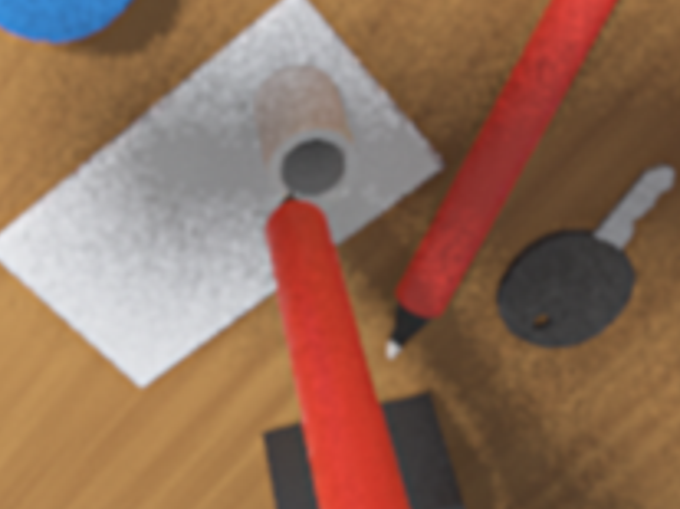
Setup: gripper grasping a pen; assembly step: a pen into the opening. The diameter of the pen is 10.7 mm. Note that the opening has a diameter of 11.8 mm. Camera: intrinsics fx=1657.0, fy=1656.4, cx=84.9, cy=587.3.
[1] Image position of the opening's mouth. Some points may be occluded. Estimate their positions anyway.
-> (313, 170)
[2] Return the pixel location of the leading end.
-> (287, 194)
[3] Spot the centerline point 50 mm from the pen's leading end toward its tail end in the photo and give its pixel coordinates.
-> (320, 329)
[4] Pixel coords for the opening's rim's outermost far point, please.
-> (320, 198)
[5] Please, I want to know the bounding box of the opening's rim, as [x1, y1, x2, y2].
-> [280, 140, 346, 199]
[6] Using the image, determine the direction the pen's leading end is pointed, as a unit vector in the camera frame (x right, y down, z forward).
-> [0.00, -0.59, 0.80]
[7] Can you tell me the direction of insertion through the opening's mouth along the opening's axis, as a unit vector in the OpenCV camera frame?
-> [-0.04, -0.69, 0.72]
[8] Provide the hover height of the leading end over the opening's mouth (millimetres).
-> 9.6 mm
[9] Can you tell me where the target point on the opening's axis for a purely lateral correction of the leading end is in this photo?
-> (320, 198)
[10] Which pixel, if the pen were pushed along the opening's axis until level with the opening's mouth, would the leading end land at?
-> (281, 166)
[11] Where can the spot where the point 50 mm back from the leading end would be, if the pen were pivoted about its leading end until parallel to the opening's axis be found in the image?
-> (329, 366)
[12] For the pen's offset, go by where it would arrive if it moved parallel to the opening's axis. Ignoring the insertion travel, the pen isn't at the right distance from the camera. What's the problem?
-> It's too close to the camera.
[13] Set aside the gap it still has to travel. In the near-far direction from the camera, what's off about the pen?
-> It's too near the camera.
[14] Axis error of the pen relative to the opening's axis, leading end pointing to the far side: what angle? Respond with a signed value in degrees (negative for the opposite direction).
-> 8
